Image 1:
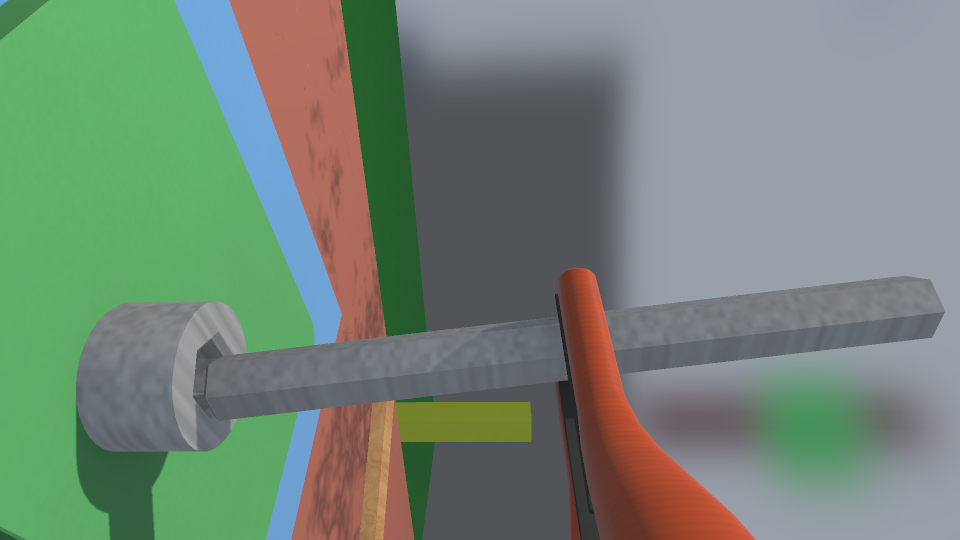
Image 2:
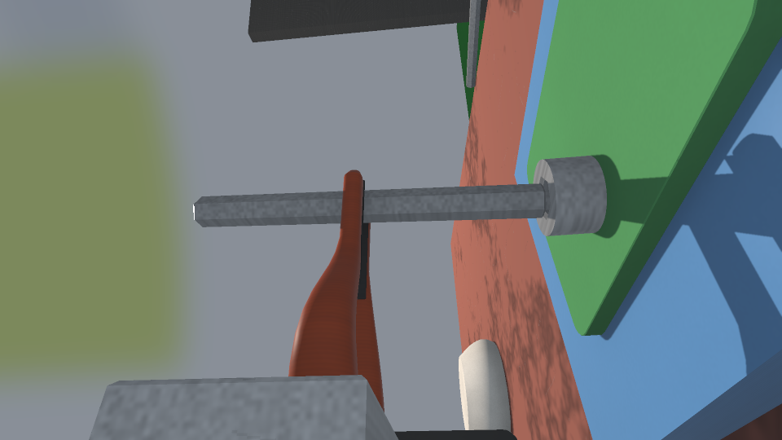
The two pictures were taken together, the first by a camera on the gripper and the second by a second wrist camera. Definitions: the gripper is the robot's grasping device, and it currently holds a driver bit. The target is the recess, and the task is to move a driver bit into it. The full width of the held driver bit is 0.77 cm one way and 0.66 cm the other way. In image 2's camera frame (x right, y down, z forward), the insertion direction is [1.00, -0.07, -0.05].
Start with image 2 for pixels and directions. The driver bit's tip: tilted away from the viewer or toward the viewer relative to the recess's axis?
toward

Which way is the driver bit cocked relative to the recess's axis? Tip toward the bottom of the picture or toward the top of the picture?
down

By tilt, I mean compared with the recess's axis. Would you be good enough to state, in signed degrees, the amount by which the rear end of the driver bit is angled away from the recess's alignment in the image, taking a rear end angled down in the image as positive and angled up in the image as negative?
-2°

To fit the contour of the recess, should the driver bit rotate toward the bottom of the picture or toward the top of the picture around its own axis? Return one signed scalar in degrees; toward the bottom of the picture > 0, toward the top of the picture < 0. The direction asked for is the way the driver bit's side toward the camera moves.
-12

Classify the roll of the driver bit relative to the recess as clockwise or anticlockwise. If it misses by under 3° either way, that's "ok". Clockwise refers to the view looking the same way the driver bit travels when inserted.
clockwise

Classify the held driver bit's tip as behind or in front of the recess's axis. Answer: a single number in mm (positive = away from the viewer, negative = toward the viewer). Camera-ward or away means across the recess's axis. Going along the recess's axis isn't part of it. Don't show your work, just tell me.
-1.4

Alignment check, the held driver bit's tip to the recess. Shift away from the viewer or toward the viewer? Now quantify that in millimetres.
1.4 mm away
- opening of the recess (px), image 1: [214, 374]
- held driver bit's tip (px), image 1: [217, 388]
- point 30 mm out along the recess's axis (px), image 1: [469, 373]
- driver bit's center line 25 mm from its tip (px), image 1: [429, 363]
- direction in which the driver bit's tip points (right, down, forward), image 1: [-0.99, 0.12, 0.01]
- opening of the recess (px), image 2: [543, 197]
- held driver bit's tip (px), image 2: [543, 200]
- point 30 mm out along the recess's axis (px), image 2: [410, 207]
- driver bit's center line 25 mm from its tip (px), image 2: [430, 204]
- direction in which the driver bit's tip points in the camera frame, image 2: [0.99, -0.03, -0.15]
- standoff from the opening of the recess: 0.5 mm
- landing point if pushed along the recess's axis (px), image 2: [545, 200]
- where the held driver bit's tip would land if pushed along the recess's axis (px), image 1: [212, 388]
